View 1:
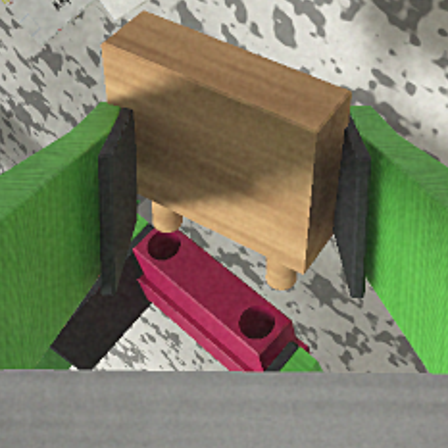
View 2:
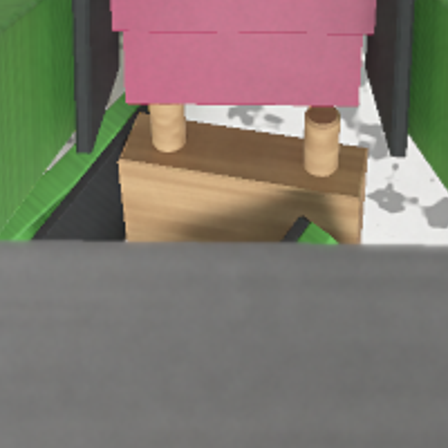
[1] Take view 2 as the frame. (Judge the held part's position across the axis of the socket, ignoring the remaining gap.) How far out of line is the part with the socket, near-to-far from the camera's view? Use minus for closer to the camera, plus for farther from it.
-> +5.6 mm

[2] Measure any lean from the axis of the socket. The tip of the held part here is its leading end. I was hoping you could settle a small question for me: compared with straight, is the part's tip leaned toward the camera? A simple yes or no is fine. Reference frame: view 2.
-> Yes
